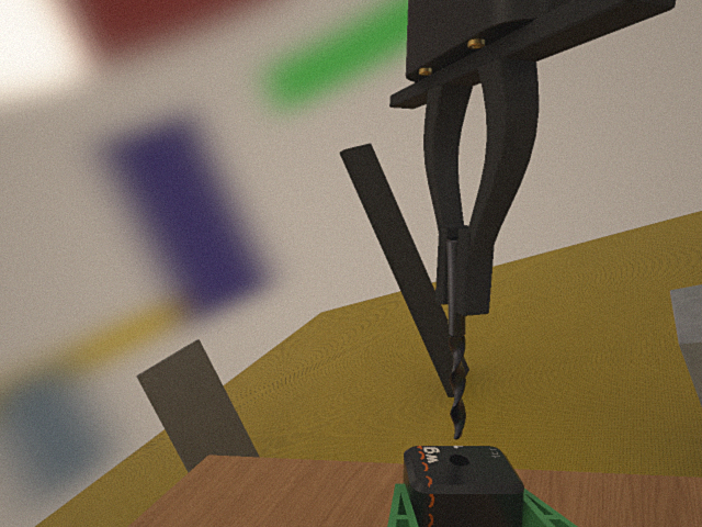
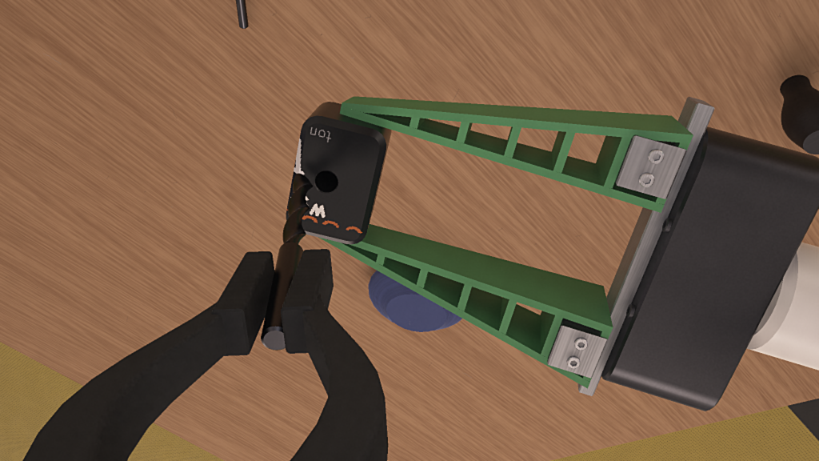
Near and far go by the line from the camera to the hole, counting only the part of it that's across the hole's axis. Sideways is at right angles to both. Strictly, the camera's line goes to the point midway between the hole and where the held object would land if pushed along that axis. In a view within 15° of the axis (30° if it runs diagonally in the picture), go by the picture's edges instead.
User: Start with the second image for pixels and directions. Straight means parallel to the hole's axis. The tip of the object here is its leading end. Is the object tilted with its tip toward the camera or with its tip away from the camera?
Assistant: It's tilted 2° with its tip toward the camera.

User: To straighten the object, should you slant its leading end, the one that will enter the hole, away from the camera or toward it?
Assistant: away

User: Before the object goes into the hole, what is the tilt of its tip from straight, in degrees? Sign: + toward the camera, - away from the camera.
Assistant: +2°

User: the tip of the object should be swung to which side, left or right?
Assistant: right

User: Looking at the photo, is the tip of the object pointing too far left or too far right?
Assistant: It's pointing too far left.

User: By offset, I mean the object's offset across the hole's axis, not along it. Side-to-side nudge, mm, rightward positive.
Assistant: 6.8 mm
